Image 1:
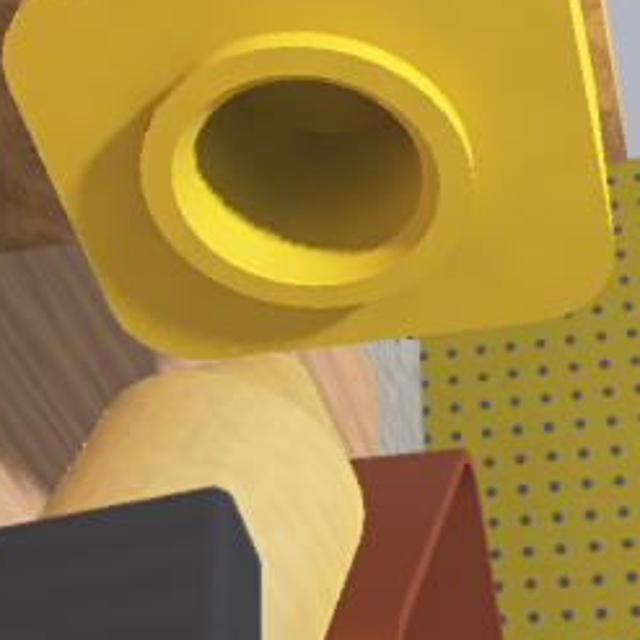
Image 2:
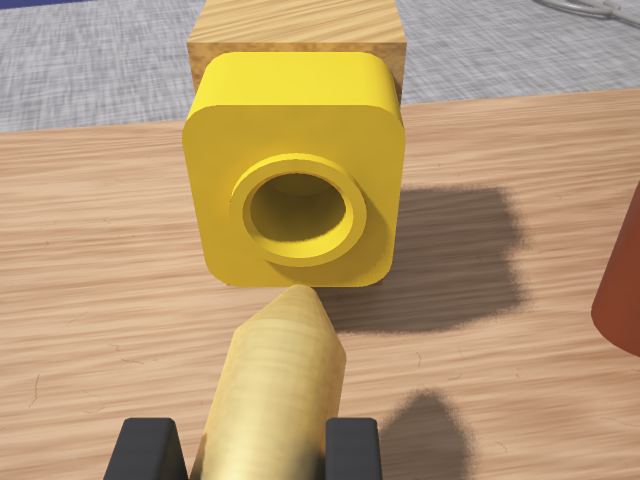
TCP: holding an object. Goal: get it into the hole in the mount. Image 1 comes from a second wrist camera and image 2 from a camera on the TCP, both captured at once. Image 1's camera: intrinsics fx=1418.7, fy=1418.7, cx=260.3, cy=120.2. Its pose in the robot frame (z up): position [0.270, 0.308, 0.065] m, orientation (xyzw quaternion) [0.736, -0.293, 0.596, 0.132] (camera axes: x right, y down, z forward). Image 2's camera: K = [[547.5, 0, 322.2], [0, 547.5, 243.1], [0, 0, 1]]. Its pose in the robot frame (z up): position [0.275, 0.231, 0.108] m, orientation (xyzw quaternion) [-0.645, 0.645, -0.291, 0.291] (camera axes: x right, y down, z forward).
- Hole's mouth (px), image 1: [304, 186]
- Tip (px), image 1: [277, 380]
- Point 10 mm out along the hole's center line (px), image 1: [292, 263]
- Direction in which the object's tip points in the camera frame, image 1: [0.31, -0.47, 0.83]
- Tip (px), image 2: [302, 293]
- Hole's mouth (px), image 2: [297, 217]
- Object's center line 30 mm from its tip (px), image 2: [263, 461]
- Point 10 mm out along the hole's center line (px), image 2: [296, 249]
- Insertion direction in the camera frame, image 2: [0.00, -0.66, 0.75]
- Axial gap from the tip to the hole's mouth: 21 mm
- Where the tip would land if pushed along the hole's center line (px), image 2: [305, 219]
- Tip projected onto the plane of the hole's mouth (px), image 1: [304, 200]
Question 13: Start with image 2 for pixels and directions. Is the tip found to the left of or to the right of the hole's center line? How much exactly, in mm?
Right, 2 mm
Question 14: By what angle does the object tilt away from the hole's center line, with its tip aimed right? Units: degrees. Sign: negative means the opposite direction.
9
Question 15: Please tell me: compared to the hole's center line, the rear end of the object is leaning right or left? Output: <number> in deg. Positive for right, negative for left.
-9
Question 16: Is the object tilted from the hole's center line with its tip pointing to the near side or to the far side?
Near side
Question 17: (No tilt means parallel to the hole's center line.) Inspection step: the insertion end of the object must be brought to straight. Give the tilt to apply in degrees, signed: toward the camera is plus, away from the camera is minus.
-10°
